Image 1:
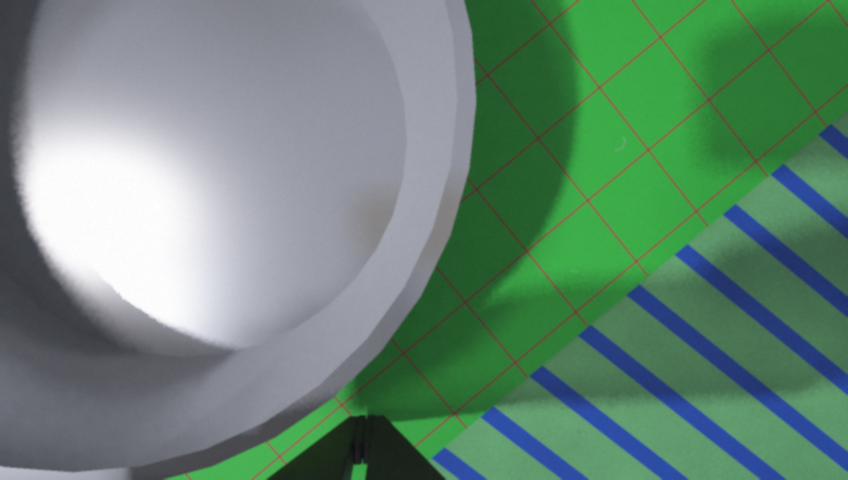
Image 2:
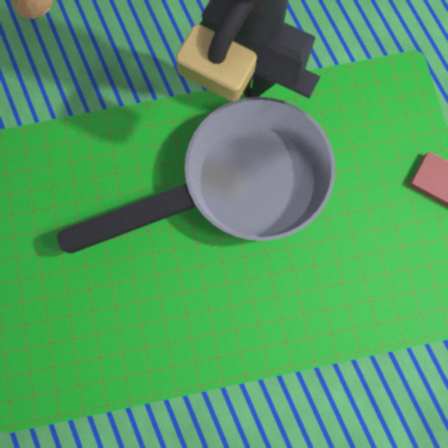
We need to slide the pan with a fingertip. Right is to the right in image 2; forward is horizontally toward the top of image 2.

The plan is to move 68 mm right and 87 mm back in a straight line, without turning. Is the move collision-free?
No
